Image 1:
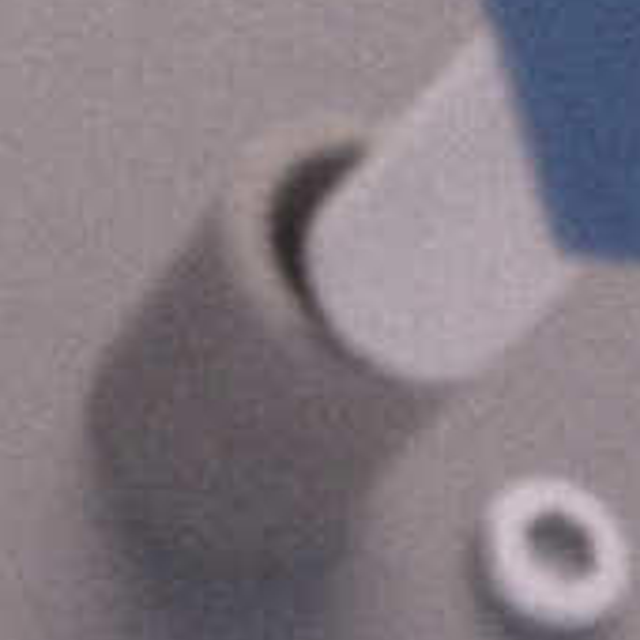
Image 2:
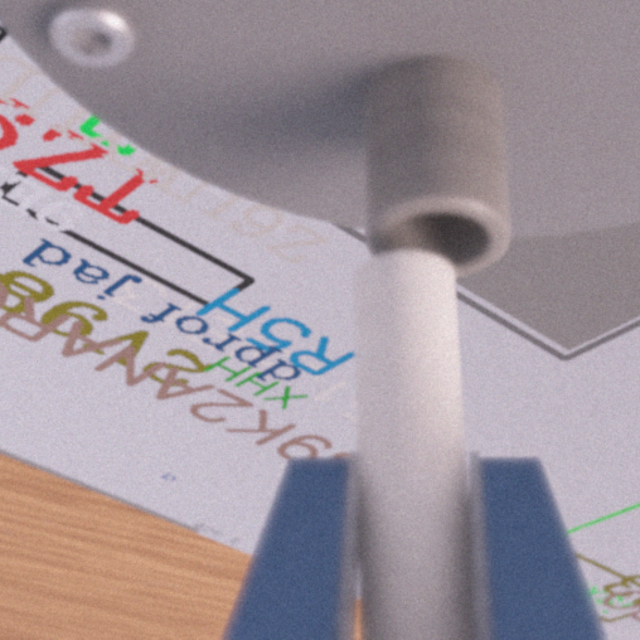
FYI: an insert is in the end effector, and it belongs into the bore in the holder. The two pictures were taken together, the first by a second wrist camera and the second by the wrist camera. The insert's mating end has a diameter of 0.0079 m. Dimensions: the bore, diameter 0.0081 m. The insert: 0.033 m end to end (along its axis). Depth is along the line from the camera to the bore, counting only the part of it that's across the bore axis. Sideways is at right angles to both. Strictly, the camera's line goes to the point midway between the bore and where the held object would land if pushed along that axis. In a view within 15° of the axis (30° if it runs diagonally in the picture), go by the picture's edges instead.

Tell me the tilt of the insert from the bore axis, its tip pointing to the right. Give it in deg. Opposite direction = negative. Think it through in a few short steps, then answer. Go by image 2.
Tip at (403, 277)
20 mm back along its center line: (414, 522)
If it were straight, that would be at (407, 517)
The difference has a component of 5.9 px to the right
At about 14.19 px/mm, that's 5.9 / 14.19 = 0.4 mm
Its rear end leans asin(0.4 / 20) = 1° that way, so its tip points to the left
Final answer: -1

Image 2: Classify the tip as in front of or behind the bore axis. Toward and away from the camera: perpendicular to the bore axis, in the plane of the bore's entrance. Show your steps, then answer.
Image 2: tip at (403, 277), bore at (437, 243)
Image 1: tip at (411, 280), bore at (375, 246)
Let g be the gap along the axis, d the offset away from image 2's camera, and s the offset to the right in image 2
s ≈ -2.7 mm
In image 2 it looks 2.5 mm out along the axis: 0.83 g + 0.56 d + 0.01 s = 2.5
In image 1 it looks 1.7 mm across the axis (right is positive): 0.92 d - 0.39 s = 1.7
Solving: g = 2.6 mm, d = 0.7 mm
Final answer: Behind

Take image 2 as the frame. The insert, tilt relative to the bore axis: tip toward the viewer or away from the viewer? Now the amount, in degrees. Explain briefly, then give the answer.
If it were straight, the insert would be seen about 57° from end-on
It's seen about 60° from end-on
Its rear end leans 60 - 57 = 3° away from the viewer, so its tip points toward the viewer
Final answer: 3° toward

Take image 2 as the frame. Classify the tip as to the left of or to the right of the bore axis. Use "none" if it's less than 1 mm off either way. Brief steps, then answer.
Tip at (403, 277), bore at (437, 243)
Gap along the axis ≈ 2.6 mm
Pushed straight in, it lands at (403, 249)
Its miss has a component of 34.5 px to the left
Scale that way ≈ 12.74 px/mm
Offset = 34.5 / 12.74 = 2.7 mm
Final answer: Left
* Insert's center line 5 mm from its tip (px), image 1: (477, 210)
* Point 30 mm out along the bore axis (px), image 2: (449, 615)
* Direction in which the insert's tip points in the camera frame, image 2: [-0.04, -0.88, 0.48]
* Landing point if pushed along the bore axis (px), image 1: (382, 315)
